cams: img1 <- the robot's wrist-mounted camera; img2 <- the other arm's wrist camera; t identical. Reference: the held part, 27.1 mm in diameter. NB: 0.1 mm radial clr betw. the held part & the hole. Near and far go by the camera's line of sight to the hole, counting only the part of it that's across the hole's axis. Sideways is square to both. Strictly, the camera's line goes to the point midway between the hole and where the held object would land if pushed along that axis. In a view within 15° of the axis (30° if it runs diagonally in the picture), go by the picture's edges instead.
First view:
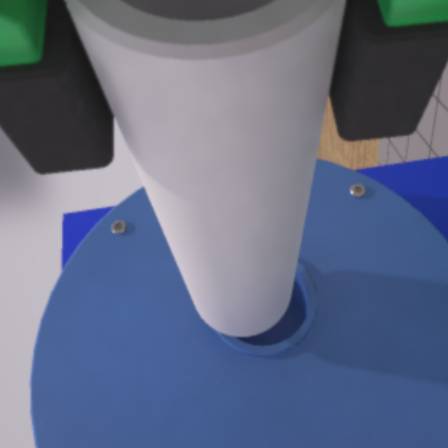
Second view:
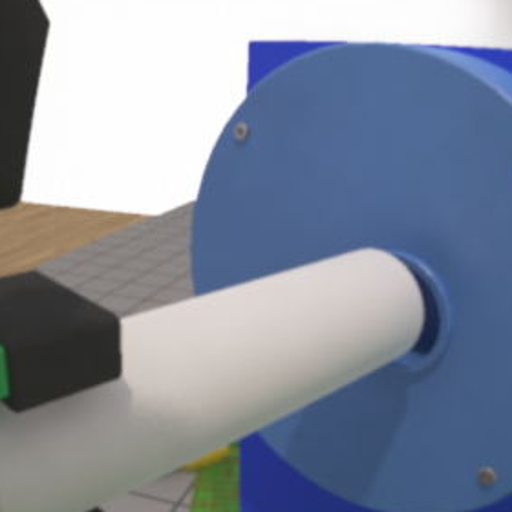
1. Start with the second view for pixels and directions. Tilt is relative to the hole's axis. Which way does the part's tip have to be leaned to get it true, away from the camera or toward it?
Away

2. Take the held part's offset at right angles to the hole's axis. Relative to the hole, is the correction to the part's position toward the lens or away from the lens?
Away from the lens

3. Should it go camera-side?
No.

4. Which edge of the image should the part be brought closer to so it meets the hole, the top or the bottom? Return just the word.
bottom

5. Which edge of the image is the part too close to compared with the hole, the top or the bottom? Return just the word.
top
